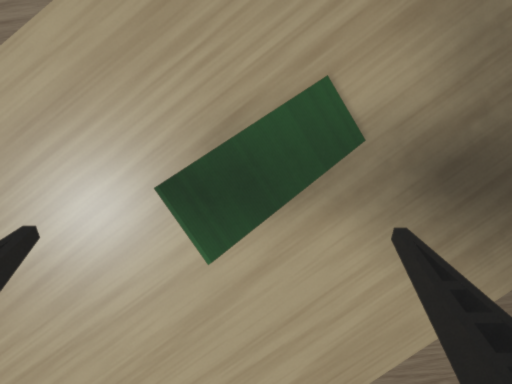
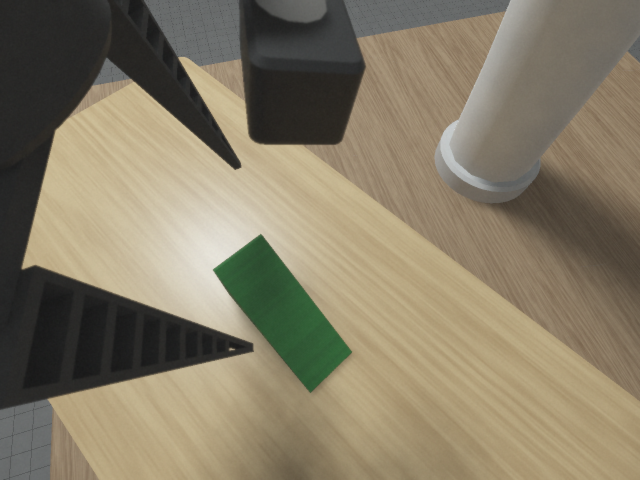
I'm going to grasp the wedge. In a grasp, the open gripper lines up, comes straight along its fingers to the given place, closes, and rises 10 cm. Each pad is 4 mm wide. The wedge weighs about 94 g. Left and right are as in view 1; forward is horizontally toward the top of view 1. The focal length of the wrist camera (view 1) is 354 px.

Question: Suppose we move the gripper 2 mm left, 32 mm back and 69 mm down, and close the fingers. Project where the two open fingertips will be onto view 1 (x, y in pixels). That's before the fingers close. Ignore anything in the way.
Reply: (121, 254) and (330, 255)

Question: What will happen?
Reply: The fingers miss it, and close on air.
